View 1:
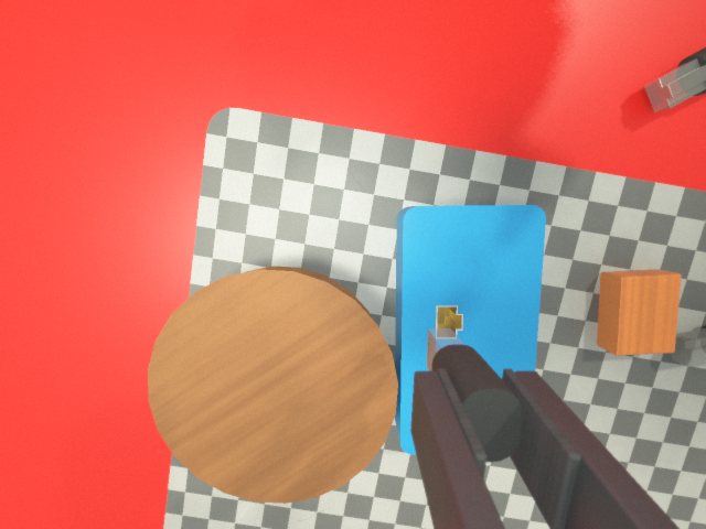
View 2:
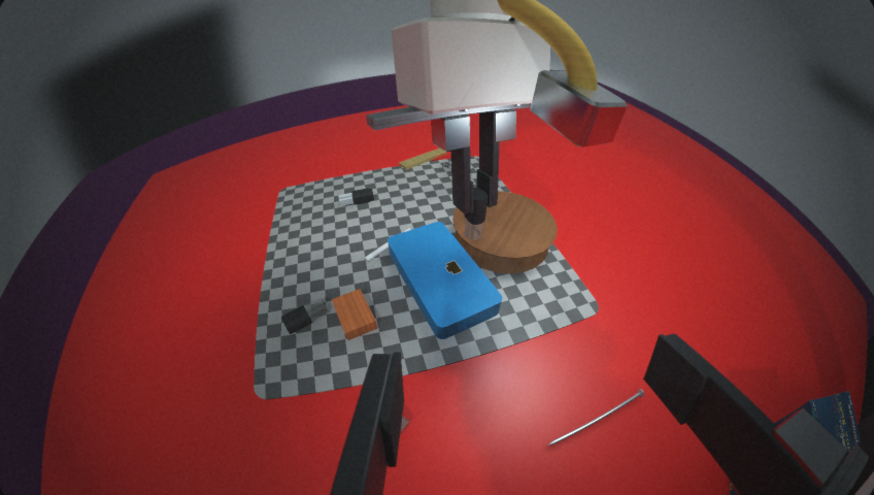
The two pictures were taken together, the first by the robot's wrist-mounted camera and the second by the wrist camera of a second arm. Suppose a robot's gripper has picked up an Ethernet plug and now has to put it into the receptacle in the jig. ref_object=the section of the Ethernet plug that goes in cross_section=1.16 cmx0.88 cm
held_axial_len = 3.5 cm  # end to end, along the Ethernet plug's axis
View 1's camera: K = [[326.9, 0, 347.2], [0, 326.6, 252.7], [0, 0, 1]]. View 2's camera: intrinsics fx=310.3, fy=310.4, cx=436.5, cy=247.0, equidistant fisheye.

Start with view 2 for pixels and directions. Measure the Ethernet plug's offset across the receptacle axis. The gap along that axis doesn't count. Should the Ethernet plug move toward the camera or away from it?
toward

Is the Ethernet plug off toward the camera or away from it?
away

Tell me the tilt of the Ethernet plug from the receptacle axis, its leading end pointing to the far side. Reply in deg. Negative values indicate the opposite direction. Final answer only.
0
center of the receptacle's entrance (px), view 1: (446, 322)
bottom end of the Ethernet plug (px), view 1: (438, 347)
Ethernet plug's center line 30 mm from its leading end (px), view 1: (479, 410)
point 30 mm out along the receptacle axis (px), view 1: (477, 357)
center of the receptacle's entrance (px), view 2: (454, 267)
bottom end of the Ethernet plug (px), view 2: (472, 234)
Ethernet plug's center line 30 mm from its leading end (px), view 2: (476, 199)
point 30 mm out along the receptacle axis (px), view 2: (455, 238)
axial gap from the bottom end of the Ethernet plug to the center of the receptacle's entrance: 31.4 mm
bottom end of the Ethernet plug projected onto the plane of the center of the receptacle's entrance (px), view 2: (469, 265)
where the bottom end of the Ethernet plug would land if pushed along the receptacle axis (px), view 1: (416, 313)
